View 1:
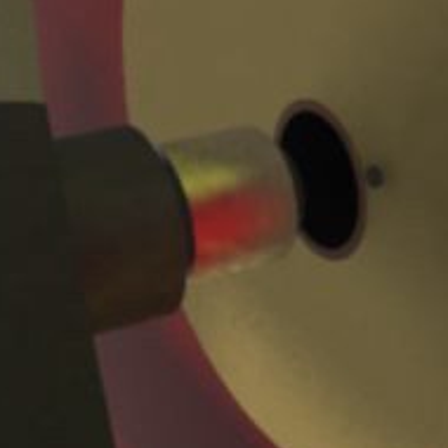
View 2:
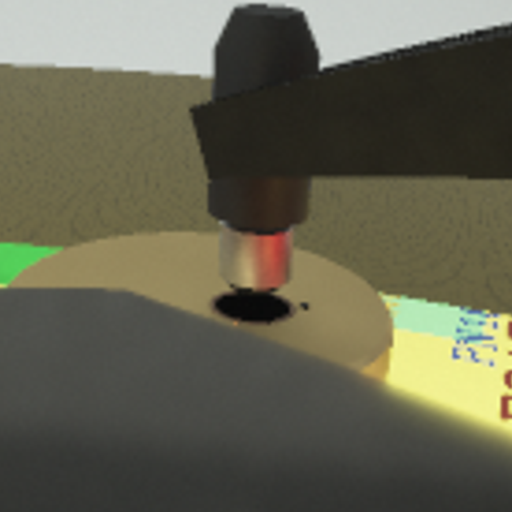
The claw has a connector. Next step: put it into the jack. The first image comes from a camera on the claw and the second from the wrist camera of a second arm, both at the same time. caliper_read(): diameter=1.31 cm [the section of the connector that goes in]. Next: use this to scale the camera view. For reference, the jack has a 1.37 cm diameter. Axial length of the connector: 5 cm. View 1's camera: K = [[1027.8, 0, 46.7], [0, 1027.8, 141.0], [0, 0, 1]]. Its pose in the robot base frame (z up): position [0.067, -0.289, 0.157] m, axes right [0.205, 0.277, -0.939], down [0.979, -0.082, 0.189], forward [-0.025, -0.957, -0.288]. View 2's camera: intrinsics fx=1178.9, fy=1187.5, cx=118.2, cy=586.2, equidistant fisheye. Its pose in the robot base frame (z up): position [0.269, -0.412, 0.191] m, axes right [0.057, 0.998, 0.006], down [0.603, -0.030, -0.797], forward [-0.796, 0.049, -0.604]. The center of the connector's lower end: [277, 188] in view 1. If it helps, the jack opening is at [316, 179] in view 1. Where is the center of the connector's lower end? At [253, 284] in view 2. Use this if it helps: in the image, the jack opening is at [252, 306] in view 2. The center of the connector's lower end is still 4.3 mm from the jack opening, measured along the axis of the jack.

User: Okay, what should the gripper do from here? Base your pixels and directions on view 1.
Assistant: It's lined up and straight, so guide it straight in.
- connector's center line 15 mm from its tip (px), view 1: [132, 222]
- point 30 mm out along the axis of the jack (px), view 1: [20, 248]
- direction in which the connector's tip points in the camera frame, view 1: [0.94, -0.19, 0.29]
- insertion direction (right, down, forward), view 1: [0.94, -0.19, 0.29]
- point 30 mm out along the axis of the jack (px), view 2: [262, 147]
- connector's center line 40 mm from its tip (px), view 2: [266, 67]
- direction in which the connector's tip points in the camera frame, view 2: [-0.01, 0.80, 0.60]
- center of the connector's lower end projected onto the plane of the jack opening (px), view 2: [252, 306]
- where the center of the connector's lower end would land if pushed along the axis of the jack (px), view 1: [316, 179]
